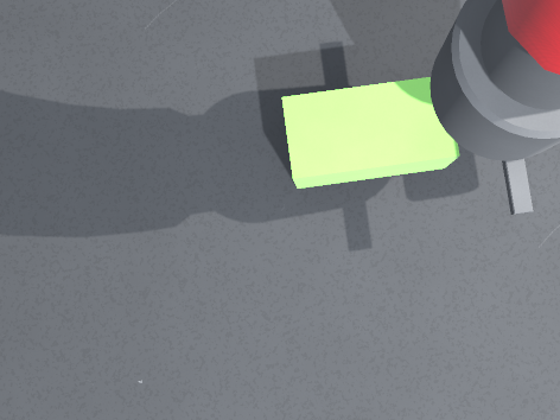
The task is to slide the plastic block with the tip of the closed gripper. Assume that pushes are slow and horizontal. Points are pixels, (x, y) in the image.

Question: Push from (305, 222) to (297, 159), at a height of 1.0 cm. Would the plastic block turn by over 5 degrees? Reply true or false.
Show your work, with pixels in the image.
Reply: In the image, it goes mostly up.
The center of mass is at (367, 134). Projected to the push's height, it's at (366, 139).
The push's line passes left of the center of mass.
Pushing up, left of the center of mass, turns it clockwise.
Answer: true
